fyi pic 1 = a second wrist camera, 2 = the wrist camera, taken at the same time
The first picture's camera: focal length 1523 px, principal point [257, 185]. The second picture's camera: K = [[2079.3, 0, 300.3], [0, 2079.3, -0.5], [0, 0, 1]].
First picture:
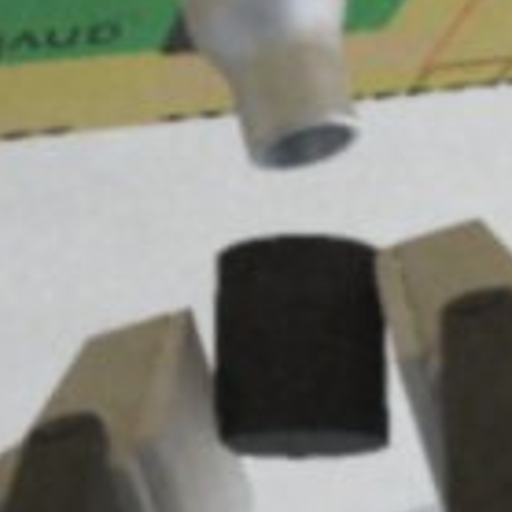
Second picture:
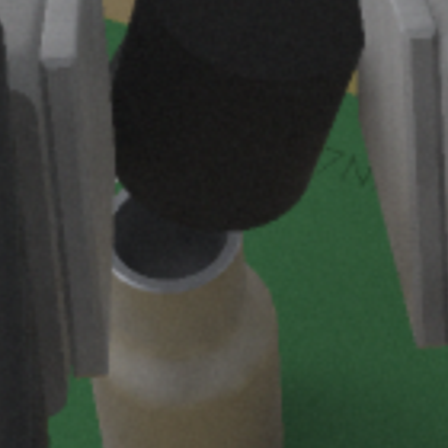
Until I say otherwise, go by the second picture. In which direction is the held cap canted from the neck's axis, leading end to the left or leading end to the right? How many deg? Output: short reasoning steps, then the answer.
Leading end at [208, 144]
10 mm back along its center line: [233, 70]
If it were straight, that would be at [202, 71]
The difference has a component of 30.9 px to the right
At about 12.42 px/mm, that's 30.9 / 12.42 = 2.5 mm
Its tail end leans asin(2.5 / 10) = 14° that way, so its leading end points to the left
Answer: 14 degrees left
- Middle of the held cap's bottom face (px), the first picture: [299, 257]
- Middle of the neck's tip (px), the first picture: [305, 146]
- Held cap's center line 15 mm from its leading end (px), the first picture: [301, 396]
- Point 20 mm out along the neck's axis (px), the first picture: [355, 317]
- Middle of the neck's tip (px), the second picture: [169, 229]
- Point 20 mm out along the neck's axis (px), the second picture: [154, 91]
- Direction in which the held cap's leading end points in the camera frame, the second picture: [-0.23, 0.65, 0.72]
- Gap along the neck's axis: 11.7 mm
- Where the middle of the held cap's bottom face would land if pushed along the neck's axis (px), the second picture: [214, 223]
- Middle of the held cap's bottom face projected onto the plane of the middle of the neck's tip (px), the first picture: [271, 158]
